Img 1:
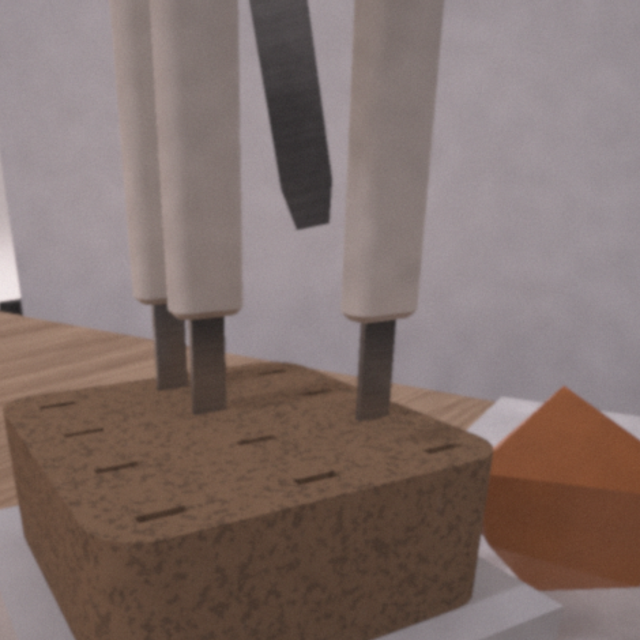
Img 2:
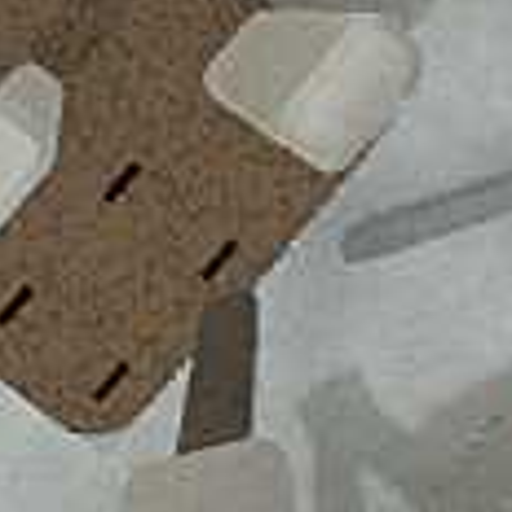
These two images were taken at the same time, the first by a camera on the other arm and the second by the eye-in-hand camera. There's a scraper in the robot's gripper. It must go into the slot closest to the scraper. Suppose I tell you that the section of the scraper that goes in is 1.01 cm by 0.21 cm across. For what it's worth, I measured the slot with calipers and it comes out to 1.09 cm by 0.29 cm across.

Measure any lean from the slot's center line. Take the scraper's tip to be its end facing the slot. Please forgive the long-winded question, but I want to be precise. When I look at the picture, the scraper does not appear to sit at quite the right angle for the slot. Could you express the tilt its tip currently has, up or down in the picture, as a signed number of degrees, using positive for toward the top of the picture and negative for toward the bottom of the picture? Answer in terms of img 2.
+6°
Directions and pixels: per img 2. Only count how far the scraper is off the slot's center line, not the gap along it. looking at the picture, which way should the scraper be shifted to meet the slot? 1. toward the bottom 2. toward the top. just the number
1
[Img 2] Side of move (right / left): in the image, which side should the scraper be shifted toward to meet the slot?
Right
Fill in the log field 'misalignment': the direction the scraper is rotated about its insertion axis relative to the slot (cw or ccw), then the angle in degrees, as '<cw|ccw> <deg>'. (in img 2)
cw 31
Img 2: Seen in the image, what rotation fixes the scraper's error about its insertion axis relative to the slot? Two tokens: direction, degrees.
anticlockwise 31
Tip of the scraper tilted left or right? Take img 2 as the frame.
Right
